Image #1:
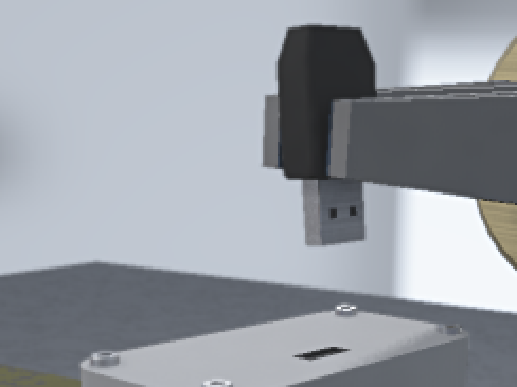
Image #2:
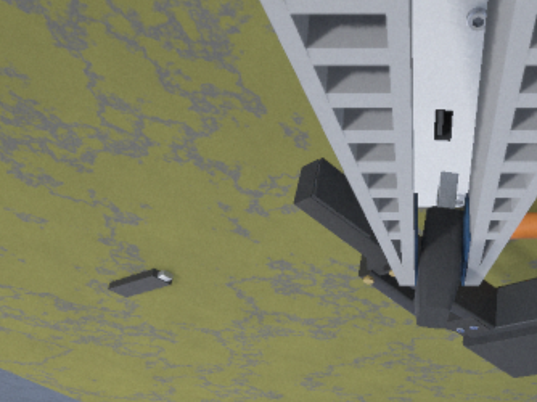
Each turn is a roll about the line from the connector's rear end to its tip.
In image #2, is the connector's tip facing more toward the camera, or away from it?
Away
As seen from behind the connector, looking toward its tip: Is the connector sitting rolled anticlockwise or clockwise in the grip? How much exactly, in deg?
Clockwise, 4 deg
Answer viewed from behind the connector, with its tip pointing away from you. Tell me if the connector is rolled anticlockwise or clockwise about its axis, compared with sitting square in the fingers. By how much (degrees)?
Clockwise, 4 deg
